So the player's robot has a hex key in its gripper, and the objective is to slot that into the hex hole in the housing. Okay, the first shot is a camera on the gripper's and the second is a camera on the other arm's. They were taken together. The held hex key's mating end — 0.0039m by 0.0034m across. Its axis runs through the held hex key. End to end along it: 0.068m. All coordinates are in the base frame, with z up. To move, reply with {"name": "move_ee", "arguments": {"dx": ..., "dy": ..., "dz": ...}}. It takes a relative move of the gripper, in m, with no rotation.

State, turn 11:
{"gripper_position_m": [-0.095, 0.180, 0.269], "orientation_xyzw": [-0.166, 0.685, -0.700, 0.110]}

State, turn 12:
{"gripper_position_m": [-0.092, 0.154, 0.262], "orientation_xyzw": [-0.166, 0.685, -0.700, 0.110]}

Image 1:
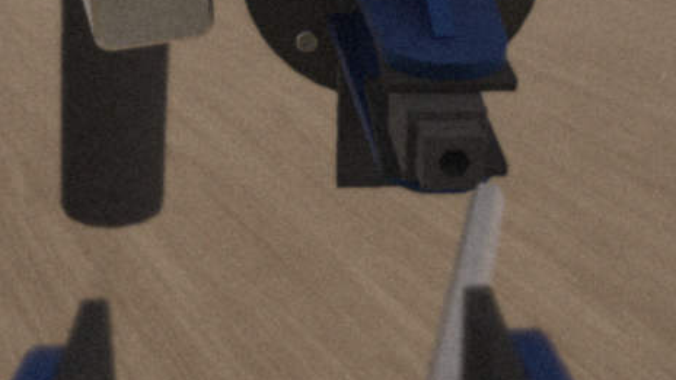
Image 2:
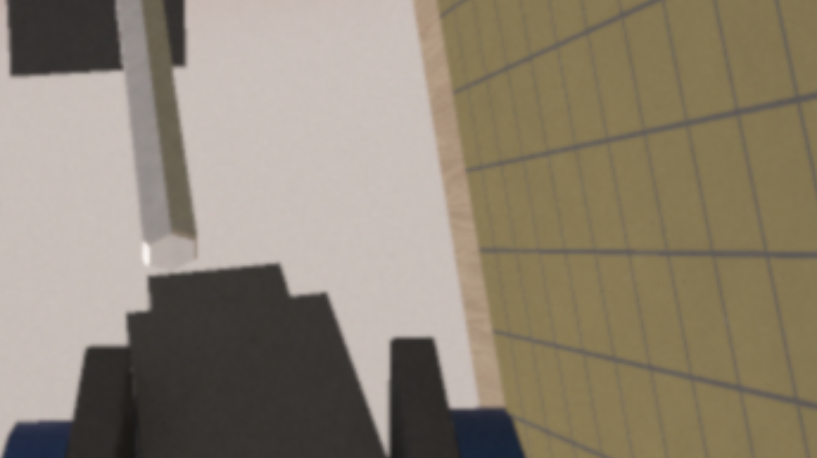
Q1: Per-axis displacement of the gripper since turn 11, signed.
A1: [0.003, -0.026, -0.007]
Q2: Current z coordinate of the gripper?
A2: 0.262 m
